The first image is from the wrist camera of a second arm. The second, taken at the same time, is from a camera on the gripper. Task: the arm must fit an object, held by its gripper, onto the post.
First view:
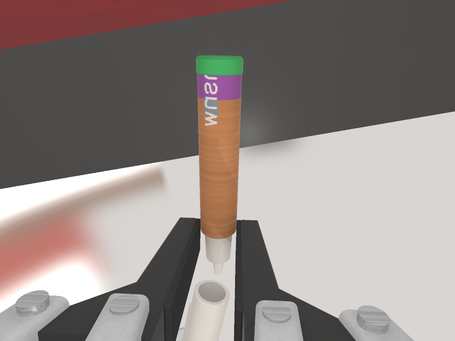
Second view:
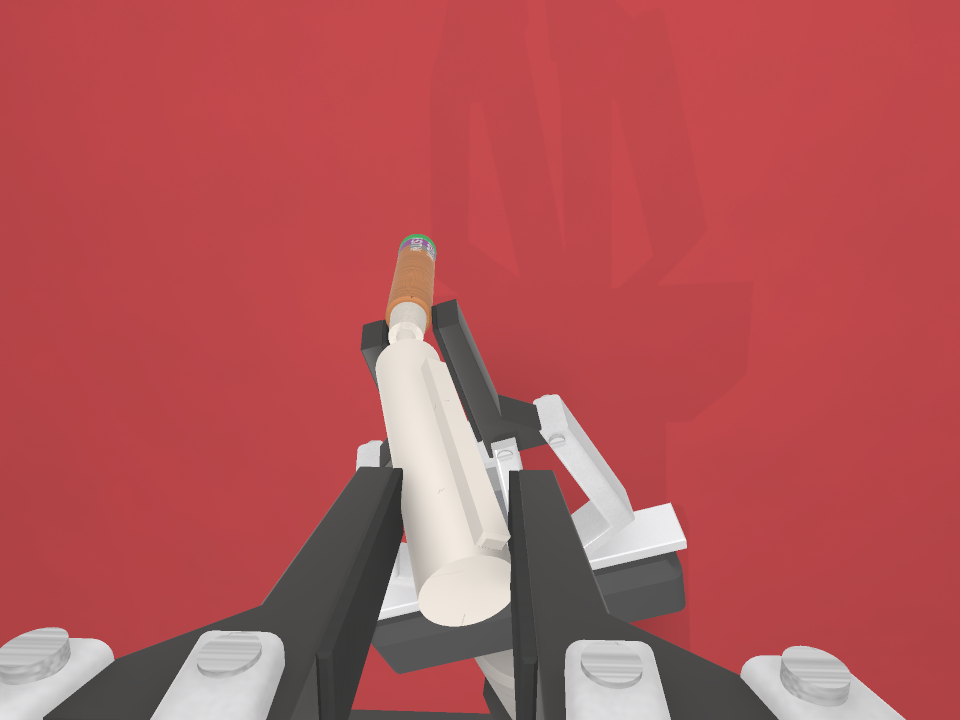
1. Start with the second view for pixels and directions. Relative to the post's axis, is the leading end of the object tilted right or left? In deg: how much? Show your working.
Leading end at (407, 366)
50 mm back along its center line: (459, 556)
If it were straight, that would be at (385, 552)
The difference has a component of 74.7 px right
At about 7.52 px/mm, that's 74.7 / 7.52 = 9.9 mm
Its rear end leans asin(9.9 / 50) = 11° that way, so its leading end points left
=> left, 11°

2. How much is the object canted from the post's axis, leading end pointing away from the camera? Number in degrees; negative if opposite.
-1

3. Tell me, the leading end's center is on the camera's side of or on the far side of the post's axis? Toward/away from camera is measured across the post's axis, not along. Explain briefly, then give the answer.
The second view: leading end at (407, 366), post at (403, 351)
The first view: leading end at (212, 291), post at (218, 271)
Let g be the gap along the axis, d the offset away from the second view's camera, and s the offset to the right in the second view
s ≈ 1.3 mm
In the second view it looks 2.8 mm out along the axis: 0.47 g + 0.88 d - 0.01 s = 2.8
In the first view it looks 6.8 mm out along the axis: 0.74 g + 0.63 d + 0.25 s = 6.8
Solving: g = 11.1 mm, d = -2.7 mm
=> camera's side
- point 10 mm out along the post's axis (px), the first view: (218, 293)
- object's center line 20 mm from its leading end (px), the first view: (202, 333)
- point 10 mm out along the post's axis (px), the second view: (400, 374)
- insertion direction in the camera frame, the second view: [-0.04, -0.48, 0.88]
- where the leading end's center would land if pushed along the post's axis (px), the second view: (410, 341)
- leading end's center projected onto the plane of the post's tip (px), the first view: (212, 267)

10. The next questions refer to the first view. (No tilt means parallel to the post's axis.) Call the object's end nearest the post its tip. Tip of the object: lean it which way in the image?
Left

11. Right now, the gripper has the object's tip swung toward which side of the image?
Right
